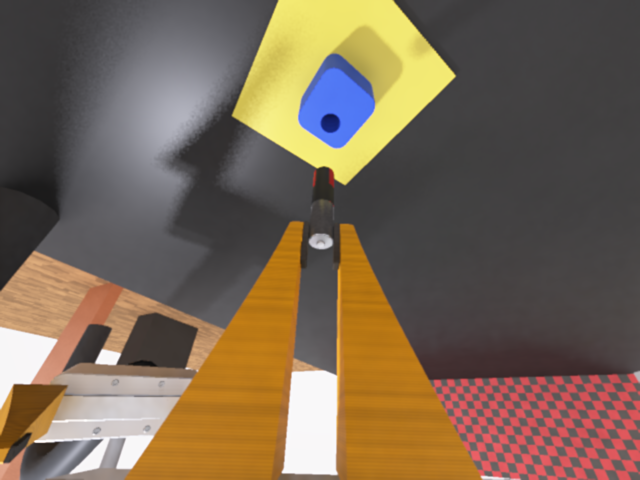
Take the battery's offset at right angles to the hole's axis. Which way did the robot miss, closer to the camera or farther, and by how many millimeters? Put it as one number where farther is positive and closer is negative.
+4 mm
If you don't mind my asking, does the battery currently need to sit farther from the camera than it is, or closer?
closer
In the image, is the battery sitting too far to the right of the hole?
No
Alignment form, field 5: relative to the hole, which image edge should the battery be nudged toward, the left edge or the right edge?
Right edge
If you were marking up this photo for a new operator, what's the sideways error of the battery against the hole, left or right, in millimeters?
Left, 2 mm
